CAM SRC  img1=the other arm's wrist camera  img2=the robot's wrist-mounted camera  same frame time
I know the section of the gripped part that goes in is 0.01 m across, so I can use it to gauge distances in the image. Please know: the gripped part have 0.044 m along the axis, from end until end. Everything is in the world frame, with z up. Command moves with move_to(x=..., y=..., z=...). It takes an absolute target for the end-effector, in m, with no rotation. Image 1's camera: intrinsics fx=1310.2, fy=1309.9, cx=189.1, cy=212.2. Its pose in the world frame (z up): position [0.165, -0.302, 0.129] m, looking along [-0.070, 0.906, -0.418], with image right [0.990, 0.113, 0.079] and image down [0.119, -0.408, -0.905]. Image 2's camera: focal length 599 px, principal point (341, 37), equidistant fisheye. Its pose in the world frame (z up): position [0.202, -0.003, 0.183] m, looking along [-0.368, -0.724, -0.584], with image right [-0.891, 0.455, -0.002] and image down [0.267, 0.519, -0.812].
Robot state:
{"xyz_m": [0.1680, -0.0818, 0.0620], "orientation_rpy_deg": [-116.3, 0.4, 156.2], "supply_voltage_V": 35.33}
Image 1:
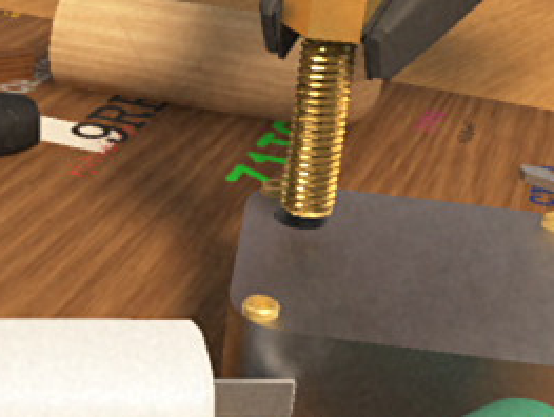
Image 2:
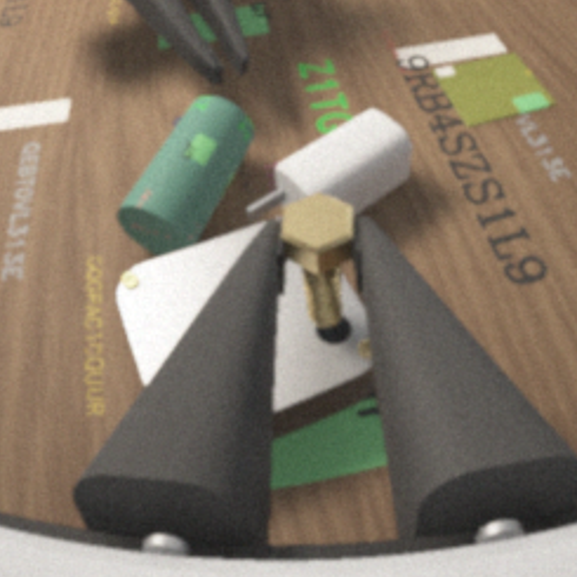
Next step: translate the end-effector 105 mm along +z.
move_to(x=0.1680, y=-0.0818, z=0.1670)

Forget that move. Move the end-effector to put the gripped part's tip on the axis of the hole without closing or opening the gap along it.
move_to(x=0.1673, y=-0.0779, z=0.0620)

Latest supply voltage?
35.33 V
